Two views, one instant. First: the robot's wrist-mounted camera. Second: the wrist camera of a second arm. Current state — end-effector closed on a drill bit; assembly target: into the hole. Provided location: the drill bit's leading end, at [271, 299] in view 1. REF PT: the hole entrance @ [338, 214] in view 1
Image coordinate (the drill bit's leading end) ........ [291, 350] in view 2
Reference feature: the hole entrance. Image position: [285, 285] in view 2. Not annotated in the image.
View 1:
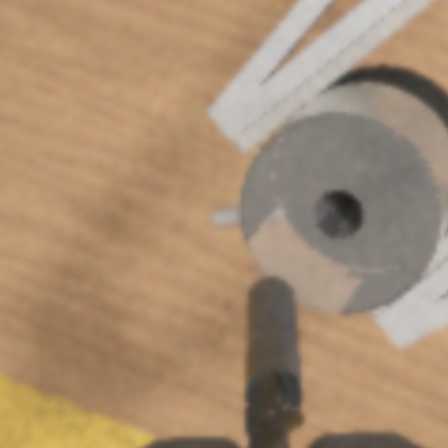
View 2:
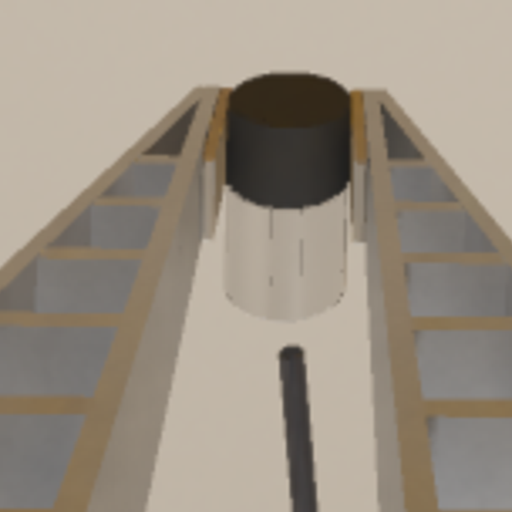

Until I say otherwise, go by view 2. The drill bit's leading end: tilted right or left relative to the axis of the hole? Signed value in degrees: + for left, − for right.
6
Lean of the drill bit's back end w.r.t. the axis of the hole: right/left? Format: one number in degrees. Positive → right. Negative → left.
6
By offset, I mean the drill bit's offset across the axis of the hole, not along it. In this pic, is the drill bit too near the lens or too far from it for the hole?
Too far
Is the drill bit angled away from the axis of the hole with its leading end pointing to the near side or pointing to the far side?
far side
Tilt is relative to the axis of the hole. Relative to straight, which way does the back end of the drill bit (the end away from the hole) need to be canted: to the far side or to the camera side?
Far side
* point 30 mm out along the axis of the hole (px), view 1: [257, 323]
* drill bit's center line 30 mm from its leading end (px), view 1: [275, 435]
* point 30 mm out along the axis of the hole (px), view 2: [279, 510]
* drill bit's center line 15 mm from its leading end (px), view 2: [301, 470]
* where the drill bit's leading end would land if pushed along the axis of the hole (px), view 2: [293, 265]
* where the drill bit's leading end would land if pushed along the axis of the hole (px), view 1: [301, 260]
